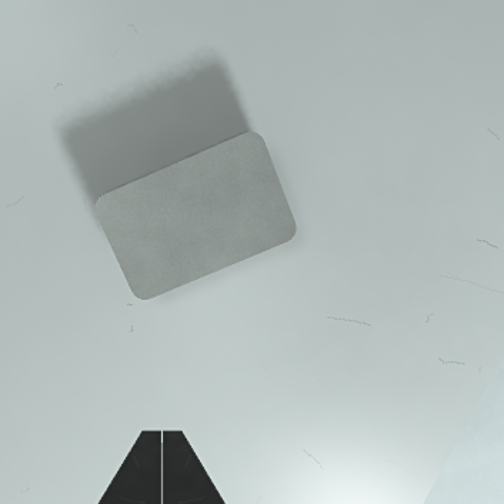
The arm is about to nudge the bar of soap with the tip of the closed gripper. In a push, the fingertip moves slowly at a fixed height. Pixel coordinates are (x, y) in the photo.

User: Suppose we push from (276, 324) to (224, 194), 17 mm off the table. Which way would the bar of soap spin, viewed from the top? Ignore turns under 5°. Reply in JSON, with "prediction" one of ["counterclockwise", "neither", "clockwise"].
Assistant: {"prediction": "counterclockwise"}

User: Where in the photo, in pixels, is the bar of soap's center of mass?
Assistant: (194, 215)
